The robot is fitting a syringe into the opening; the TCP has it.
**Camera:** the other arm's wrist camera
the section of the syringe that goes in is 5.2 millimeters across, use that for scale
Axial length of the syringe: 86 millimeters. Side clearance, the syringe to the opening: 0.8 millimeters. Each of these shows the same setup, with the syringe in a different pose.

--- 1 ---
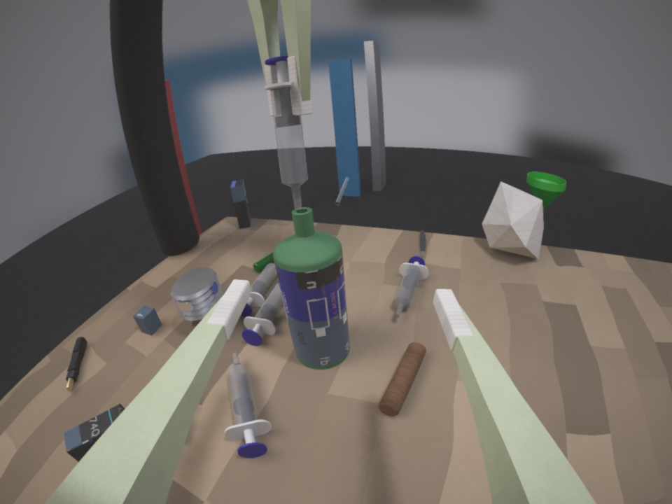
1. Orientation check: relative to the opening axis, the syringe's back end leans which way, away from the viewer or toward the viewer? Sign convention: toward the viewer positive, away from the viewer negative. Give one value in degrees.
-4

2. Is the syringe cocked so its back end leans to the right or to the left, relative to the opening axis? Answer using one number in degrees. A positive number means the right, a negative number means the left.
0

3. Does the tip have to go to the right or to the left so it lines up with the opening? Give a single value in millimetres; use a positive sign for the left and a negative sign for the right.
-1.8

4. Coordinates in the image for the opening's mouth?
[301, 211]

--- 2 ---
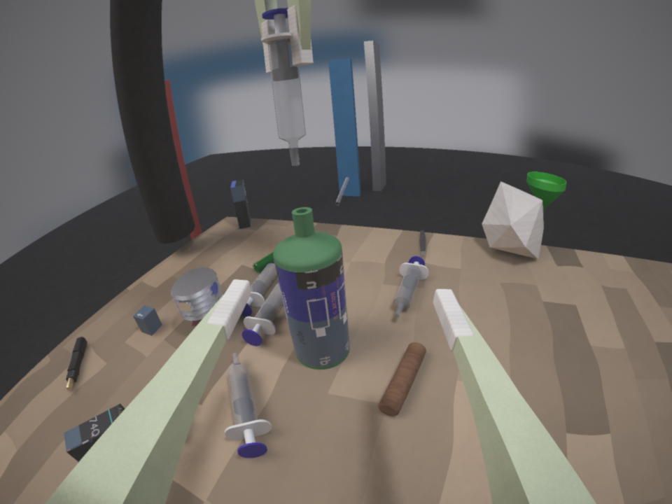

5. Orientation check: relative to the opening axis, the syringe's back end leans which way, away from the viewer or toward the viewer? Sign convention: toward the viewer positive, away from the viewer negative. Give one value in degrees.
0

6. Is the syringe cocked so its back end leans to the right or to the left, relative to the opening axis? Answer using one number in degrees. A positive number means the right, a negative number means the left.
0

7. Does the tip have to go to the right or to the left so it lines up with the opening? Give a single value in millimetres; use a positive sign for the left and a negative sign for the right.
0.0

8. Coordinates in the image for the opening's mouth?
[301, 211]

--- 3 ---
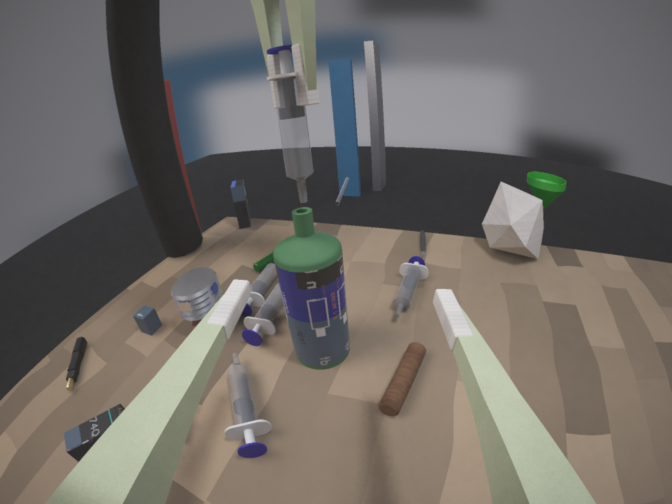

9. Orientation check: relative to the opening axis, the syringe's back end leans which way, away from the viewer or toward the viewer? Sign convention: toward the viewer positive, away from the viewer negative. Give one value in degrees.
0

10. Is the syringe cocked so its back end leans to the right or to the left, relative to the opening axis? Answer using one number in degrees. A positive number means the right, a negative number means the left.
-1

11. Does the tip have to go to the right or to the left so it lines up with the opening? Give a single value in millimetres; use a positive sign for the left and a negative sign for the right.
1.9

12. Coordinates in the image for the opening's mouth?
[301, 211]

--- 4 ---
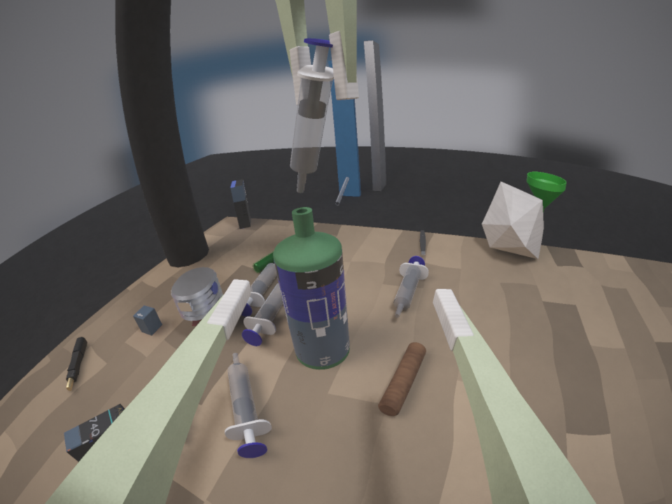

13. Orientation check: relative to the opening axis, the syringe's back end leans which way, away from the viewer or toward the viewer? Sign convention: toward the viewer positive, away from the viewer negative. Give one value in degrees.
18

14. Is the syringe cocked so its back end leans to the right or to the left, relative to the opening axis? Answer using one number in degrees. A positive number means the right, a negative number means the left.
12

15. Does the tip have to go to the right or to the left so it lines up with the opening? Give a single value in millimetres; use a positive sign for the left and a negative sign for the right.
0.6

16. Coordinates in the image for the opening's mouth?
[301, 211]

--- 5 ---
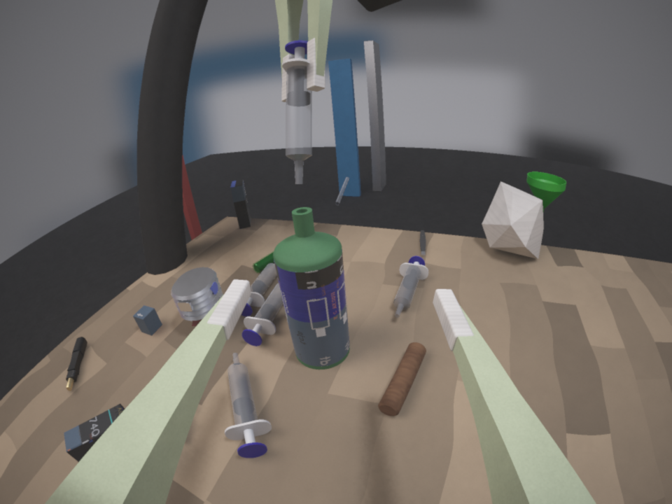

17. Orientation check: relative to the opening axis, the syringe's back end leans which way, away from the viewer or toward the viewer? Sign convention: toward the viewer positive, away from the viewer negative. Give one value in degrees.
-17

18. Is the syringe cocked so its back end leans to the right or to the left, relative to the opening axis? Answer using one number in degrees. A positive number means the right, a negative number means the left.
7

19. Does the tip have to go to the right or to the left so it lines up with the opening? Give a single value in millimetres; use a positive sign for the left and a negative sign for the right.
0.5

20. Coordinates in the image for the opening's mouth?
[301, 211]

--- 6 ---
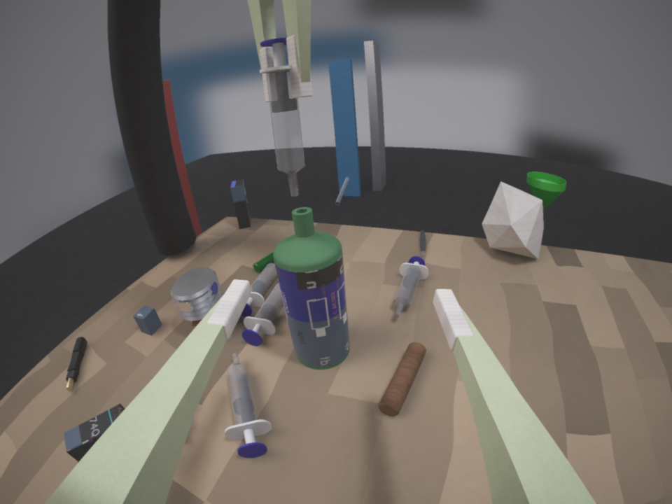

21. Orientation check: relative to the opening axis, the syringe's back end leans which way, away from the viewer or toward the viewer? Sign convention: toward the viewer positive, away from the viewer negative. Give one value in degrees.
2

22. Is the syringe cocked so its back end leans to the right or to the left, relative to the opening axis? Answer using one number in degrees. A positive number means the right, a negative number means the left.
0

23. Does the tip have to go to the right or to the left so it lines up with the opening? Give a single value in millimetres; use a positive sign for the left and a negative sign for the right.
-2.7

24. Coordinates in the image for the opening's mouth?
[301, 211]

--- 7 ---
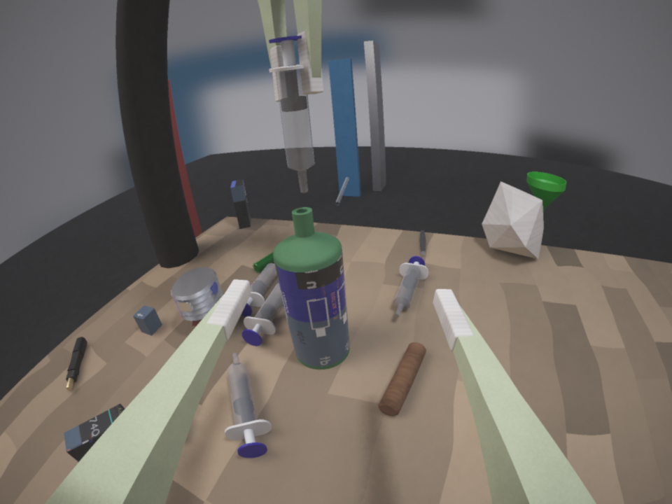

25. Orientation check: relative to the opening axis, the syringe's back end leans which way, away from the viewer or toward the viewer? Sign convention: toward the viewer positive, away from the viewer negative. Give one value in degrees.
7

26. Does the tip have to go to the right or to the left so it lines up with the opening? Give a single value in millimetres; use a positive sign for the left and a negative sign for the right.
2.9

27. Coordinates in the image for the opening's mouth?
[301, 211]

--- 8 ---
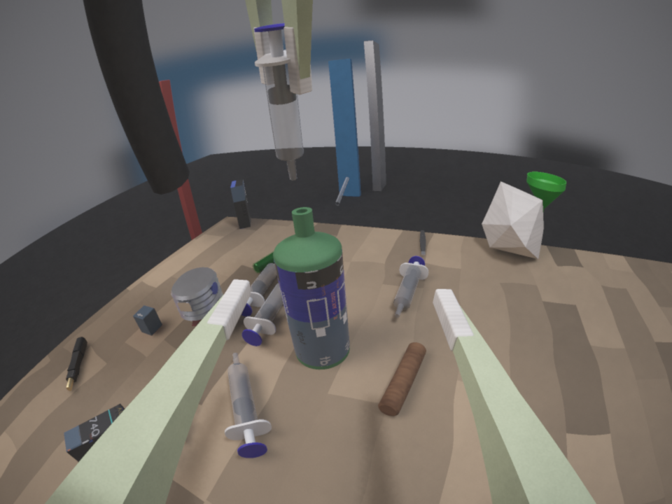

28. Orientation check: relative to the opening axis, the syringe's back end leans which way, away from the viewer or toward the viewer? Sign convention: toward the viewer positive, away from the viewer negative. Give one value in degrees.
19

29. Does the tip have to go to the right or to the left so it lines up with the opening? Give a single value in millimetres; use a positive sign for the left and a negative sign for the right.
-2.3

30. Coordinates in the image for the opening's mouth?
[301, 211]
